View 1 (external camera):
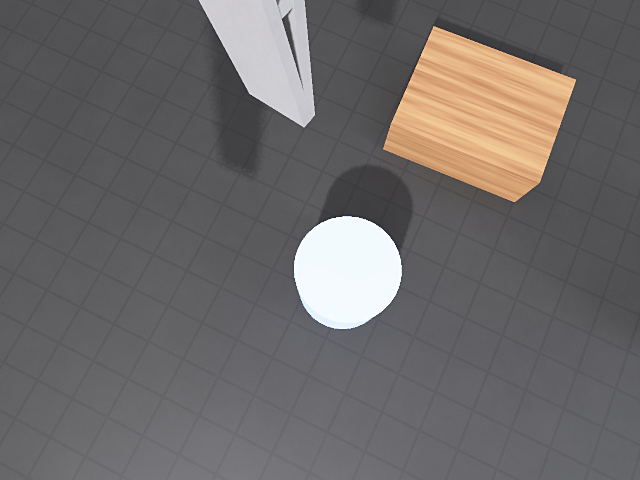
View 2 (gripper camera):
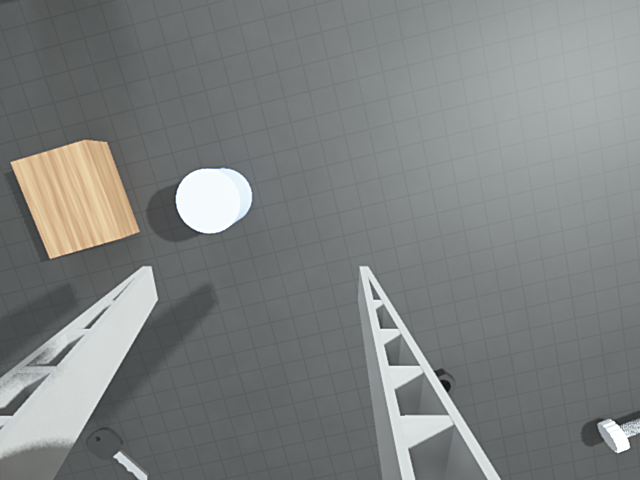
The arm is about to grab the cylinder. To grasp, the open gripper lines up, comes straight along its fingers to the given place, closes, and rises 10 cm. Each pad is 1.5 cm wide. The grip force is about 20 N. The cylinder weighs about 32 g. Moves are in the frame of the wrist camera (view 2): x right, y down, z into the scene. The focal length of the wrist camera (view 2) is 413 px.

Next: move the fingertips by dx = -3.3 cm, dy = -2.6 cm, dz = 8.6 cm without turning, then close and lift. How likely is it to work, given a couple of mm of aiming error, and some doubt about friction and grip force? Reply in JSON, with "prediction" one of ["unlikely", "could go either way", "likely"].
{"prediction": "could go either way"}

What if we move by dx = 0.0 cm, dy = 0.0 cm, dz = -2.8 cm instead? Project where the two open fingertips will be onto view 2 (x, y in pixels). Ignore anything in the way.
(119, 292) and (366, 292)

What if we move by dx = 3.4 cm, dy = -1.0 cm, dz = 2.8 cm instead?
(253, 254) and (427, 254)

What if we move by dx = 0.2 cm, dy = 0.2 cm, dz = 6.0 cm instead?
(204, 274) and (352, 274)
